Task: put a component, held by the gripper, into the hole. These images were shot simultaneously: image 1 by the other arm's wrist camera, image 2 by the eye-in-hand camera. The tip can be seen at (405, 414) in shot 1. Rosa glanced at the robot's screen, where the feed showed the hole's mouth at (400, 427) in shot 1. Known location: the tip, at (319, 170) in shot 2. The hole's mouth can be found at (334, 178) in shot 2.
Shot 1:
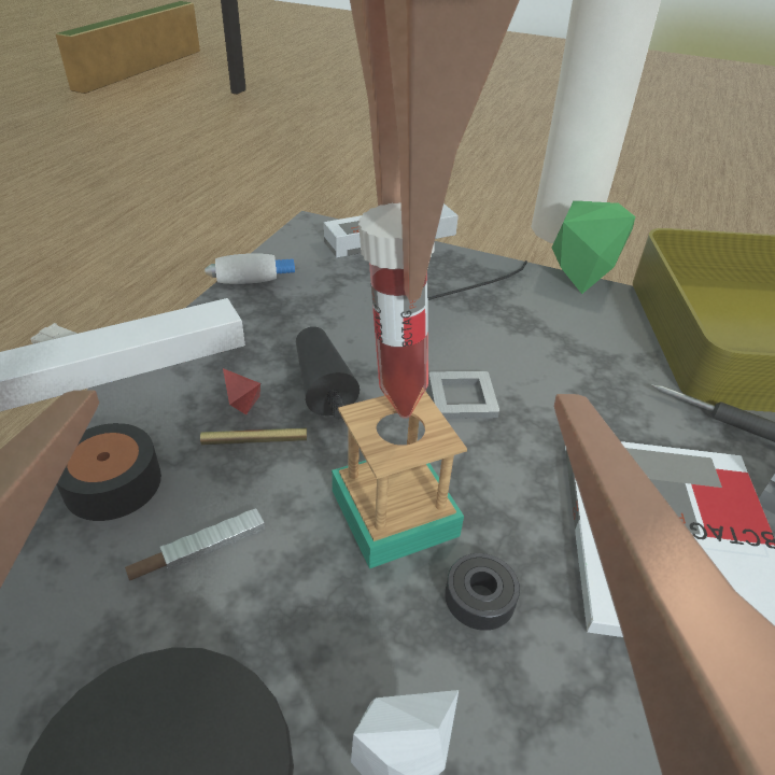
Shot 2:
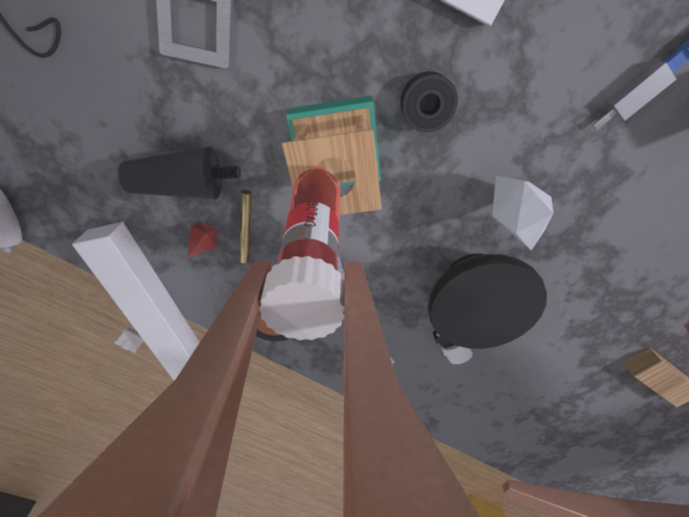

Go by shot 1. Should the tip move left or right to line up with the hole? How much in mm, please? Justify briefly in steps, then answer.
Tip at (405, 414), hole at (400, 427)
Gap along the axis ≈ 0.4 mm
Pushed straight in, it lands at (405, 414)
Its miss has a component of 3.3 px right
Scale that way ≈ 2.24 px/mm
Offset = 3.3 / 2.24 = 1.5 mm
Answer: left, 1.5 mm
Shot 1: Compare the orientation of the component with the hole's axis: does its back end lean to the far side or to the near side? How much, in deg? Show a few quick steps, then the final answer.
Tip at (405, 414)
50 mm back along its center line: (401, 324)
If it were straight, that would be at (412, 322)
The difference has a component of 2.0 px to the near side
At about 1.44 px/mm, that's 2.0 / 1.44 = 1.4 mm
Its back end leans asin(1.4 / 50) = 2° that way, so its tip points to the far side
Answer: near side, 2°
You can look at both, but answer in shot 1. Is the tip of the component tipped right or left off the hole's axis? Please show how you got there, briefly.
Tip at (405, 414)
50 mm back along its center line: (401, 324)
If it were straight, that would be at (412, 322)
The difference has a component of 11.3 px left
At about 2.51 px/mm, that's 11.3 / 2.51 = 4.5 mm
Its back end leans asin(4.5 / 50) = 5° that way, so its tip points right
Answer: right
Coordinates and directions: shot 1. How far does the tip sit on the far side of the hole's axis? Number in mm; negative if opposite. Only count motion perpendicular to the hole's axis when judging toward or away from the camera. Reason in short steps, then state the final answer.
Shot 1: tip at (405, 414), hole at (400, 427)
Shot 2: tip at (319, 170), hole at (334, 178)
Let g be the gap along the axis, d the offset away from shot 1's camera, and s the offset to the right in shot 1
s ≈ 1.5 mm
In shot 1 it looks 6.1 mm out along the axis: 0.72 g + 0.7 d = 6.1
In shot 2 it looks -7.6 mm across the axis (right is positive): -0.96 d + 0.26 s = -7.6
Solving: g = 0.4 mm, d = 8.3 mm
Answer: 8.3
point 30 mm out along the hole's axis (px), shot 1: (404, 375)
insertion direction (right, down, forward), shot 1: [-0.04, 0.76, 0.65]
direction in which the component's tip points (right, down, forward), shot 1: [0.05, 0.74, 0.67]
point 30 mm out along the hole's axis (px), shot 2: (332, 204)
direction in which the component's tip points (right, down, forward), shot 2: [0.01, -0.64, 0.77]
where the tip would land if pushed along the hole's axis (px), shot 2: (319, 170)
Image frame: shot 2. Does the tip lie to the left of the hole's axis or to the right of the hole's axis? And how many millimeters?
left, 7.8 mm
